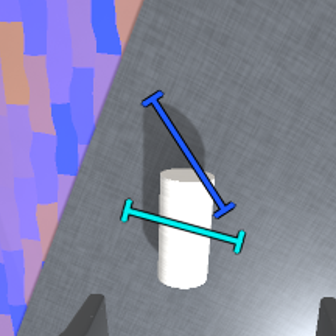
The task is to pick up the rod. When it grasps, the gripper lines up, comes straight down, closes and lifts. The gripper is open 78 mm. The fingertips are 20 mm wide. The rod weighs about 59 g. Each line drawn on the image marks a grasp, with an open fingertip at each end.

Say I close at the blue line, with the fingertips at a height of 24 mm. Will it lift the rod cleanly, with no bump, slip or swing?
No
